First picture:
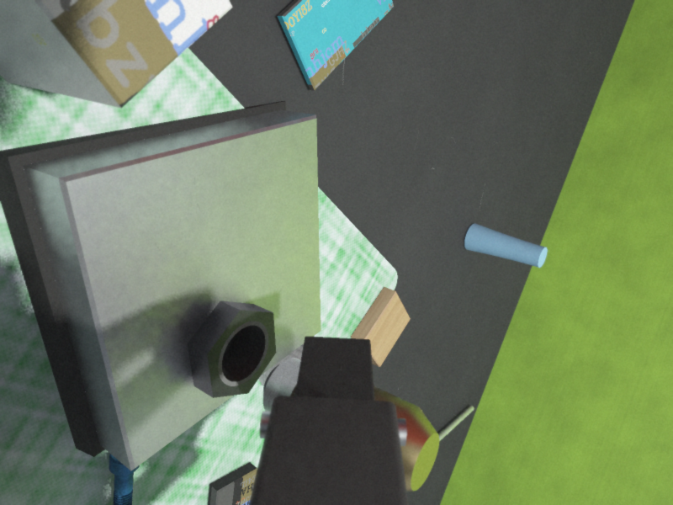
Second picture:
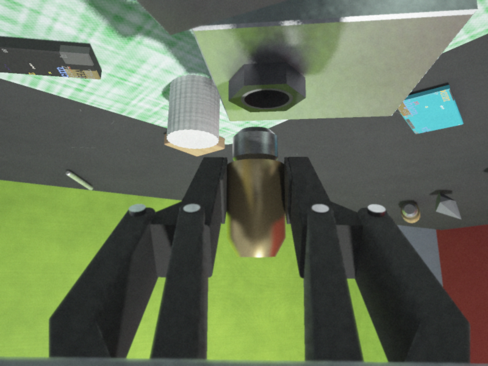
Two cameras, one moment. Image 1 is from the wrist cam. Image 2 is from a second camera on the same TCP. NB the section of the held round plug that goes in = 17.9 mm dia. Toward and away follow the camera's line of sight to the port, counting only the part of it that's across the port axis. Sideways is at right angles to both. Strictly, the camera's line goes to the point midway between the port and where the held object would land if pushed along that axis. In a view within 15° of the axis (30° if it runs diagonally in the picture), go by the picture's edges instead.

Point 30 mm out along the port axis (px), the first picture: (321, 393)
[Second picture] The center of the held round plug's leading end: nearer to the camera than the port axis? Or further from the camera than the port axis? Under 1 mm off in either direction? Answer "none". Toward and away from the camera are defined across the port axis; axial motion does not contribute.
none
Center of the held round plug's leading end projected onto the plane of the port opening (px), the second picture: (255, 99)
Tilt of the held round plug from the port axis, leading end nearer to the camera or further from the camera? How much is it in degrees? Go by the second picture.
0 deg
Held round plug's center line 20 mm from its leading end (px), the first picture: (331, 411)
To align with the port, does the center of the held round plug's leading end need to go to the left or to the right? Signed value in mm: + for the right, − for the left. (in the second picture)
+5
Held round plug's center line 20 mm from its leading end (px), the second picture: (255, 180)
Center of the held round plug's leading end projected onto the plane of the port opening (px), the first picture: (245, 366)
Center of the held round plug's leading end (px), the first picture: (277, 383)
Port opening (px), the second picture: (266, 99)
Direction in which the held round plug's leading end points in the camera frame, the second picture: [0.00, -0.98, 0.18]
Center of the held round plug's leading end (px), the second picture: (255, 131)
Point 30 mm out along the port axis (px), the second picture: (267, 171)
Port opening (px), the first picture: (244, 353)
